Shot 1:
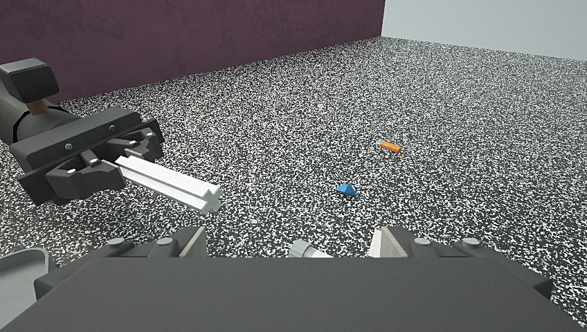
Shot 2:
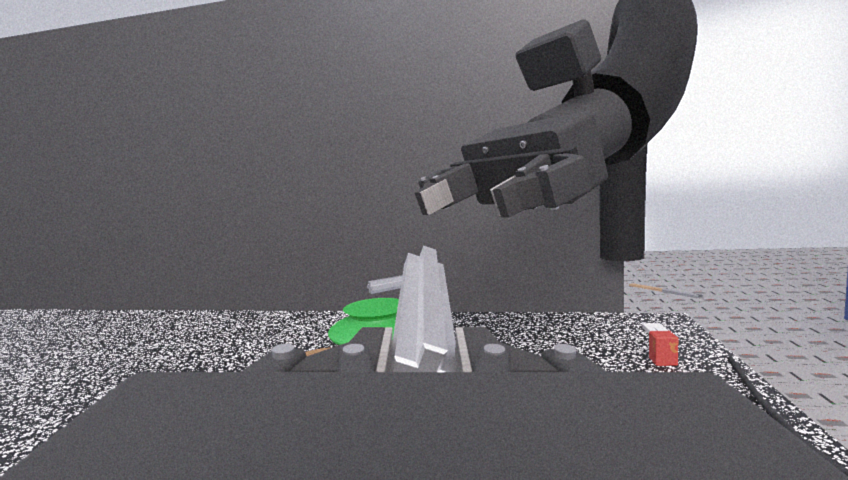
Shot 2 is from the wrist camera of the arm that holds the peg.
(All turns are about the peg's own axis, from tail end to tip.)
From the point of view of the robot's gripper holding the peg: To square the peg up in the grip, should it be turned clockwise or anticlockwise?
anticlockwise
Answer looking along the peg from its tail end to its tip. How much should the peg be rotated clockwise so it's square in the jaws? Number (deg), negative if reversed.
-19
